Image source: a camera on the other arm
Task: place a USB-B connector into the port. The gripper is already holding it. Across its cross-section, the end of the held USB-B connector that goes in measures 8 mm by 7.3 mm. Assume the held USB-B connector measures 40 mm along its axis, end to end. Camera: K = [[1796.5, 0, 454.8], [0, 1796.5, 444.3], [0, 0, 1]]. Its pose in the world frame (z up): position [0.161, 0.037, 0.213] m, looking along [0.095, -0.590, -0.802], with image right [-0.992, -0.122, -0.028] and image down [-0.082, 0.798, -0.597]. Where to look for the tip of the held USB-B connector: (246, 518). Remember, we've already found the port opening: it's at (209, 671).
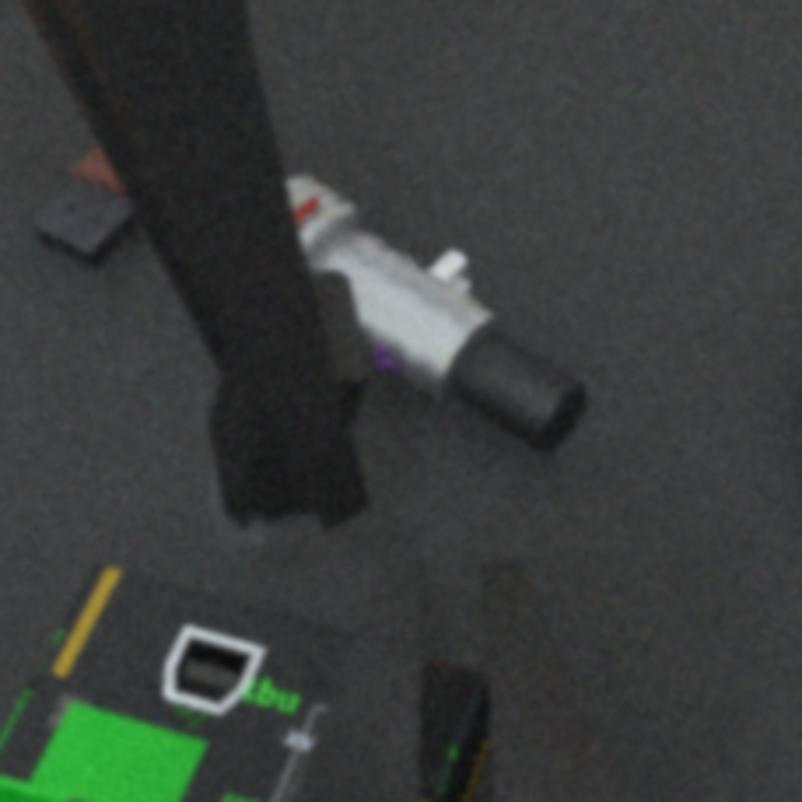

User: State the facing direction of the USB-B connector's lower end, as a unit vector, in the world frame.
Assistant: [0.28, -0.06, -0.96]
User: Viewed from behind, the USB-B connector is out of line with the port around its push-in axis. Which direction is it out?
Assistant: Counterclockwise
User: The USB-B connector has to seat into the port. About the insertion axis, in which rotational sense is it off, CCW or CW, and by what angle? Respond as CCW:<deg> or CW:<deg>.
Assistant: CCW:32.6
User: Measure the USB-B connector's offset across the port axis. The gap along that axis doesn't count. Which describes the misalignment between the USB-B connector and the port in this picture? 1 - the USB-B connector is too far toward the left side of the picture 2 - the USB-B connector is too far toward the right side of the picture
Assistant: 2
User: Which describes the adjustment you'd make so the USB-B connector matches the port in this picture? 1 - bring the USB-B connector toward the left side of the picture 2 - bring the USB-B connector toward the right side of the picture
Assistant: 1
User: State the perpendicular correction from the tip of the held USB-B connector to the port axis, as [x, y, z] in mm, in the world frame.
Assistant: [5.8, 8.2, 0.0]
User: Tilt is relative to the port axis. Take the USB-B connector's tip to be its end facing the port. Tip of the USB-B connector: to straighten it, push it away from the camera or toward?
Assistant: Toward
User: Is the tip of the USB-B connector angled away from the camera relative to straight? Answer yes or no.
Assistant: yes
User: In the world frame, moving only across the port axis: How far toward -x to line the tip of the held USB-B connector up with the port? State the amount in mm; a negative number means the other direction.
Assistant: -6
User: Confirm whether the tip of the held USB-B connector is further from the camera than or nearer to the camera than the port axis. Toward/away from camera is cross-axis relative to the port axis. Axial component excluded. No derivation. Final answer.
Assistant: Further
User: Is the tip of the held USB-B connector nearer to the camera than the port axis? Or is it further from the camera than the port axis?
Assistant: Further
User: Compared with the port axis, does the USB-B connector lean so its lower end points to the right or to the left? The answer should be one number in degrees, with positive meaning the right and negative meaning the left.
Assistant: -13.7
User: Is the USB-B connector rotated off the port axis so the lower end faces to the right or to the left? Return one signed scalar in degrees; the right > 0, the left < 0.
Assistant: -13.7
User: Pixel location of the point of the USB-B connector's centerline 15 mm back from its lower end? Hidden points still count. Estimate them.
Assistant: (267, 453)
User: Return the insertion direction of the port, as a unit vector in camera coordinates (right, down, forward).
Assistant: [0.03, 0.60, 0.80]
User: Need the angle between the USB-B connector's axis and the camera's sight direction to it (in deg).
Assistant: 29.2°
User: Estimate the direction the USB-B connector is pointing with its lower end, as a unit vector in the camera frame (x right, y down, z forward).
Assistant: [-0.25, 0.50, 0.83]
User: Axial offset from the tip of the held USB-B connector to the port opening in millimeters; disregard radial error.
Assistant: 22 mm
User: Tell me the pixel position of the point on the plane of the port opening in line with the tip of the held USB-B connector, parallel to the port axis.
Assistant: (268, 617)
